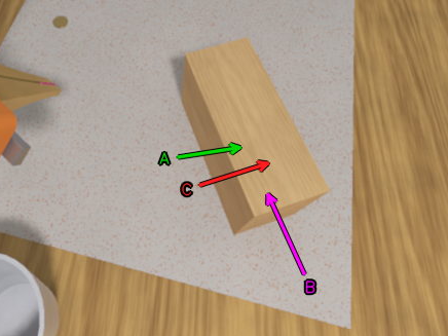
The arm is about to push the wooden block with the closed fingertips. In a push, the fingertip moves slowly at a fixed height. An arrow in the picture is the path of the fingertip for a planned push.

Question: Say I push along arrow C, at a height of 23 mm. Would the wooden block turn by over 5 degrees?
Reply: Yes.
